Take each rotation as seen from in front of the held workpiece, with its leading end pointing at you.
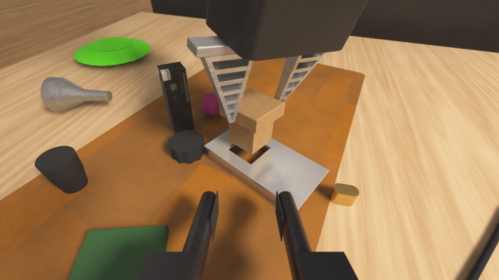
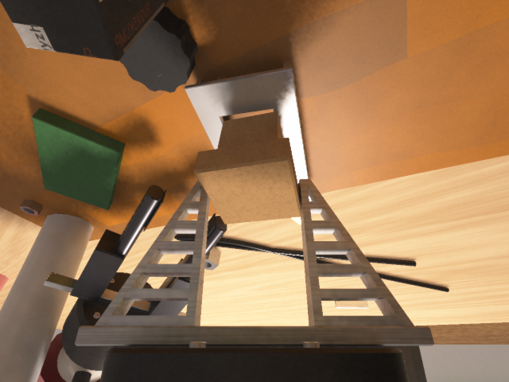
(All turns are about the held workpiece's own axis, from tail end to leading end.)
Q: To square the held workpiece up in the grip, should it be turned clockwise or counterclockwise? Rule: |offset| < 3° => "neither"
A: counterclockwise
